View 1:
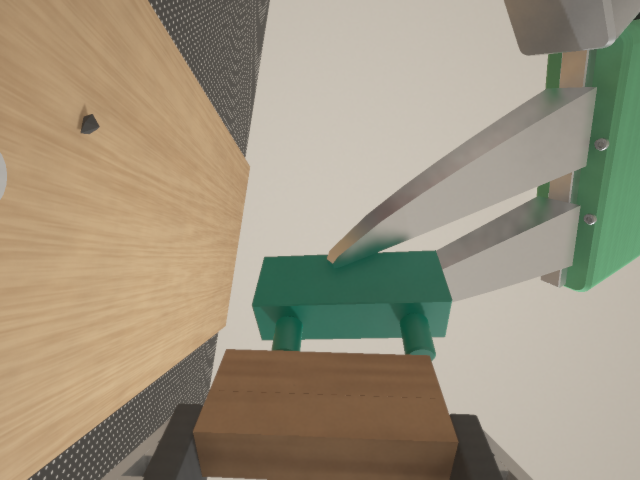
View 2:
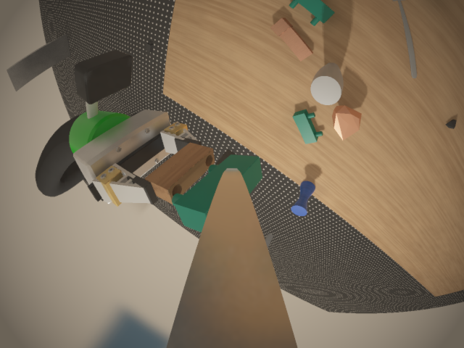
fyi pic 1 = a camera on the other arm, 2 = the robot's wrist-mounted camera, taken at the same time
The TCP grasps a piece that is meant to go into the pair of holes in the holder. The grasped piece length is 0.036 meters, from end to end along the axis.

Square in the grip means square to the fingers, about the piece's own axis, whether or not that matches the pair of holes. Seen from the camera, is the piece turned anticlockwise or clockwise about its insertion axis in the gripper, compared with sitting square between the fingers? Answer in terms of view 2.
Anticlockwise
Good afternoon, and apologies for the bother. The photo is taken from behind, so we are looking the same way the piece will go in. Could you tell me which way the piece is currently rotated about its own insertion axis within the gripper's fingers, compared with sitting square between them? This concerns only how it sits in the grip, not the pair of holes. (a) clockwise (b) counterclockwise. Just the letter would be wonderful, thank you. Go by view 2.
b
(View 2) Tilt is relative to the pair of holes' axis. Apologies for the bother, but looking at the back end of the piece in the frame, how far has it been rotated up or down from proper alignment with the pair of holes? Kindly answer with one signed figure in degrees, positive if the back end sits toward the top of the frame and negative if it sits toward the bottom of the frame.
+8°
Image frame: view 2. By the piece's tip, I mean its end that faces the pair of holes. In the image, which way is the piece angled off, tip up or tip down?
Tip down
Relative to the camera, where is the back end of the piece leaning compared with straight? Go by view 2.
Toward the camera
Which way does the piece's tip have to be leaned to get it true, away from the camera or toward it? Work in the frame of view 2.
Toward
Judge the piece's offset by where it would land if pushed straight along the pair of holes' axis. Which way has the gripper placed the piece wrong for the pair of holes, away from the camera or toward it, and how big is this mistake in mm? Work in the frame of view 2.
Toward the camera, 3.8 mm.
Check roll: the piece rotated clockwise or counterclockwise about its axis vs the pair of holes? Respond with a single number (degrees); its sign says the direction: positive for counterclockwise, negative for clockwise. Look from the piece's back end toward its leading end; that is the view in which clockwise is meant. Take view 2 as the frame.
-5
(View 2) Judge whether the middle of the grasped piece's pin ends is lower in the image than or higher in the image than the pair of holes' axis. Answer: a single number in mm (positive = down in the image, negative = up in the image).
5.7
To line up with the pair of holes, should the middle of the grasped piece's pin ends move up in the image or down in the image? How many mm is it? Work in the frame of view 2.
Up, 5.7 mm
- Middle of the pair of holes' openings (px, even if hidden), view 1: [326, 371]
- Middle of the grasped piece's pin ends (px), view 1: [351, 358]
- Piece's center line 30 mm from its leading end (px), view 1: [349, 282]
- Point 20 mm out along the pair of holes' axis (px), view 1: [328, 323]
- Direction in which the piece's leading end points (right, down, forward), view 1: [-0.04, 0.60, -0.80]
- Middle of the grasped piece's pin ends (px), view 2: [195, 183]
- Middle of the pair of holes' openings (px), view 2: [194, 174]
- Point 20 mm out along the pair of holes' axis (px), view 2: [217, 183]
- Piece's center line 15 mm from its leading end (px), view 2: [211, 186]
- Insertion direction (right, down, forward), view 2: [-0.86, -0.28, 0.42]
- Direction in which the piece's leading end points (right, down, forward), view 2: [-0.83, -0.11, 0.55]
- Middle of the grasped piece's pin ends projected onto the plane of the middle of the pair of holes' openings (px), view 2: [188, 181]
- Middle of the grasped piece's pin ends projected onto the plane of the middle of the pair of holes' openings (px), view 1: [352, 374]
